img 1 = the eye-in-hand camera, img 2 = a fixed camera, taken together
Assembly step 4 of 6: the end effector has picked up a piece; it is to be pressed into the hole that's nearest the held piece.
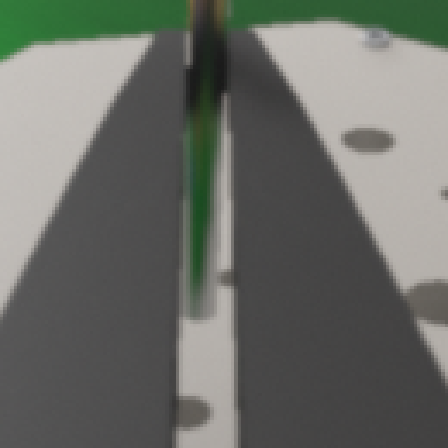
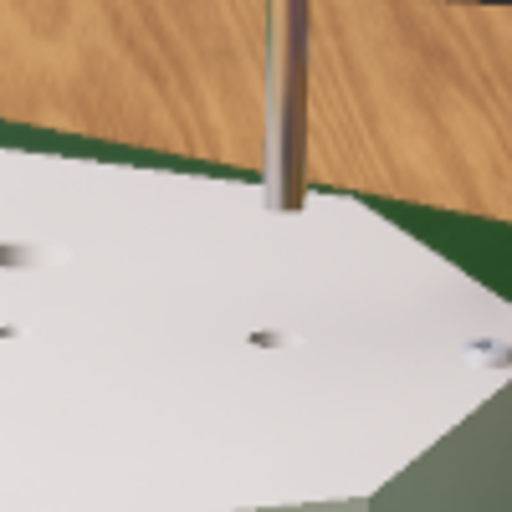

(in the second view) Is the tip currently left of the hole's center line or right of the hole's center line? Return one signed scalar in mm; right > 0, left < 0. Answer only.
0

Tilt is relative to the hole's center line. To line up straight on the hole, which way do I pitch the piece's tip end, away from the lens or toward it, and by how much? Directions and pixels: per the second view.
Away from the lens, 2°

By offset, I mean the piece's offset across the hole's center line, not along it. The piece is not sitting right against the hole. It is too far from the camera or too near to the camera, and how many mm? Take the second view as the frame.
Too far from the camera, by 1 mm.
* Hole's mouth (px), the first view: (186, 412)
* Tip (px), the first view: (197, 310)
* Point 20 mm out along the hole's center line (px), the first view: (185, 260)
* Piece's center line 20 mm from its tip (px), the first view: (204, 150)
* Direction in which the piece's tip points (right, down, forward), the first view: [-0.04, 0.96, 0.27]
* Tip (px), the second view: (284, 207)
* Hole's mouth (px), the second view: (275, 339)
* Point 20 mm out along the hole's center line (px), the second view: (283, 155)
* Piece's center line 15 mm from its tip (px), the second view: (287, 66)
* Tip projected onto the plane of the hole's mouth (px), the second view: (279, 335)
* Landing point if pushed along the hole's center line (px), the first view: (197, 416)

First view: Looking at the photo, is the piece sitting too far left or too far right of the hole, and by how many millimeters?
Too far right, 1 mm

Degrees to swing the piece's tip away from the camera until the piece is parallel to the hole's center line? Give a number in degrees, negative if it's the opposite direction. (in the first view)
1
